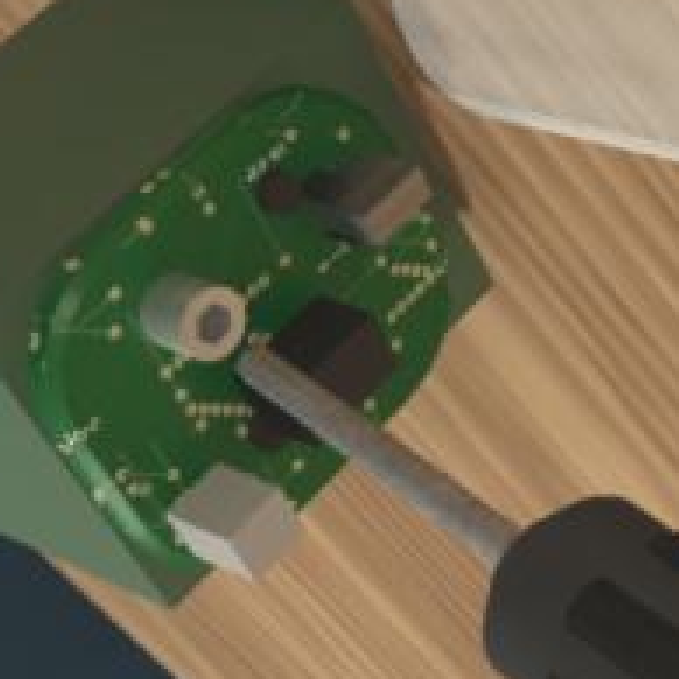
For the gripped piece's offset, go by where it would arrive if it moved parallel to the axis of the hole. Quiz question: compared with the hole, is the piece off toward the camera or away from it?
Toward it

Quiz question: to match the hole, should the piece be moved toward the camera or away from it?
Away from it

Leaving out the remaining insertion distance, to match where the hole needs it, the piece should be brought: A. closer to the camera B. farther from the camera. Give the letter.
B

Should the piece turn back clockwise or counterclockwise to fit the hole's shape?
counterclockwise

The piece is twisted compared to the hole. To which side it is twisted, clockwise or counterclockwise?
Clockwise

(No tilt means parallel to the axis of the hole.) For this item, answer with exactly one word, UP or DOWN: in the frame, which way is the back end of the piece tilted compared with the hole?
DOWN

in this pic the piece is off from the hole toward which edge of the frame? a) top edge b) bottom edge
b
